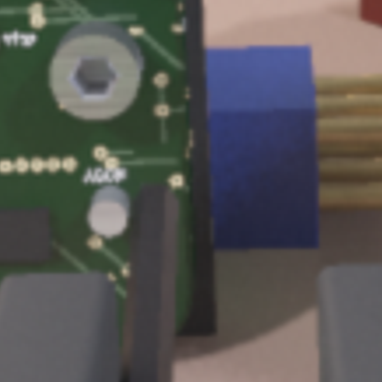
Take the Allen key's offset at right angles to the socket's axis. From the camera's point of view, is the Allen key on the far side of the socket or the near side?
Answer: The near side
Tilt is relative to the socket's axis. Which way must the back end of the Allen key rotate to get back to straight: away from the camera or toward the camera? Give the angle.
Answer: Toward the camera, 10°
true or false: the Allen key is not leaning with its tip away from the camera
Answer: true
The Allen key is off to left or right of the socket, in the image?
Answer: Right
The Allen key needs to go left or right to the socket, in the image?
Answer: Left
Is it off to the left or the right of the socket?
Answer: right
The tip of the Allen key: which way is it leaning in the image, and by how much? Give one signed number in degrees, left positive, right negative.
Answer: 3°
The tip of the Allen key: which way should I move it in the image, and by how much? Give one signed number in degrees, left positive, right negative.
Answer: -3°
